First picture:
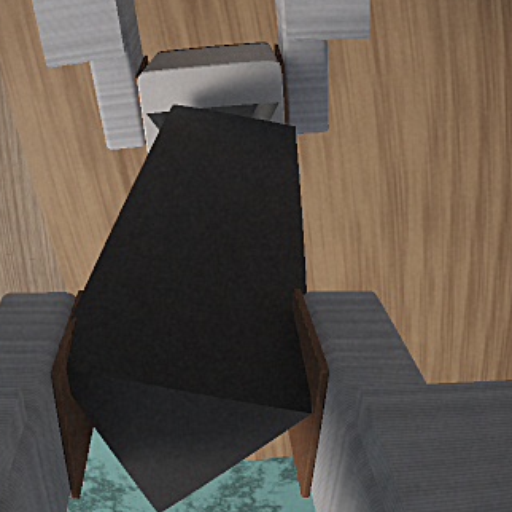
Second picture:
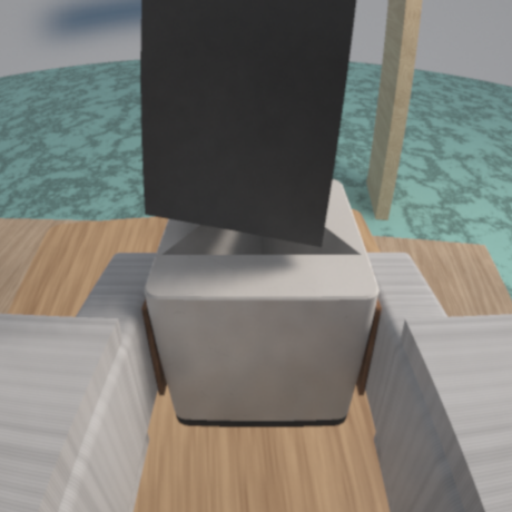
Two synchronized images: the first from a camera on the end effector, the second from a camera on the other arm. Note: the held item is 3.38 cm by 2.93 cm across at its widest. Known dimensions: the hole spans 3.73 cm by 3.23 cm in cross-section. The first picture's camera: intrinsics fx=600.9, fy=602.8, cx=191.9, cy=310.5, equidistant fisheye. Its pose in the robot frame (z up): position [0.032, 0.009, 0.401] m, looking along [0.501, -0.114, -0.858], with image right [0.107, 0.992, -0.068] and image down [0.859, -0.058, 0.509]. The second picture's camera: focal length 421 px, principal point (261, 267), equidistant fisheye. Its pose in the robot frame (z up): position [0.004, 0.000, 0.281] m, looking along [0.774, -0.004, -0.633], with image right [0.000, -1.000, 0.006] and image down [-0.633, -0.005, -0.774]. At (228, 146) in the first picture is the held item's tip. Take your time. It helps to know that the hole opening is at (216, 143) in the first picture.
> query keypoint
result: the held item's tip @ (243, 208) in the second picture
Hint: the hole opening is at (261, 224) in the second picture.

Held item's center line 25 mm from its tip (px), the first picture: (221, 185)
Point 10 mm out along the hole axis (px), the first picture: (215, 154)
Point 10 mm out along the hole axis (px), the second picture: (261, 179)
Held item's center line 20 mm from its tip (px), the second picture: (250, 109)
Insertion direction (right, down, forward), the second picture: [0.00, 0.80, 0.60]
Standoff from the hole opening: 4 mm
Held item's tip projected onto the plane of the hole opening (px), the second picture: (244, 224)
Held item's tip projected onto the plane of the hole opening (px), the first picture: (228, 143)

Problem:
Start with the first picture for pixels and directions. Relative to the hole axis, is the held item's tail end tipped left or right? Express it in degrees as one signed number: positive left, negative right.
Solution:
4

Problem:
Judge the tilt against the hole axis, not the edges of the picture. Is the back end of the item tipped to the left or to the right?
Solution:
left

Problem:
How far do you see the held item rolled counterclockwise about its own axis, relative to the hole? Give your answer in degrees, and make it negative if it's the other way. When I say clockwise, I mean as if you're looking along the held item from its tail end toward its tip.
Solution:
-14

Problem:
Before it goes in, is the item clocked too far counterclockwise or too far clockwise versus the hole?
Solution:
clockwise

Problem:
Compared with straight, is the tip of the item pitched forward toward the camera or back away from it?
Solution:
The tip is pitched forward toward the camera.
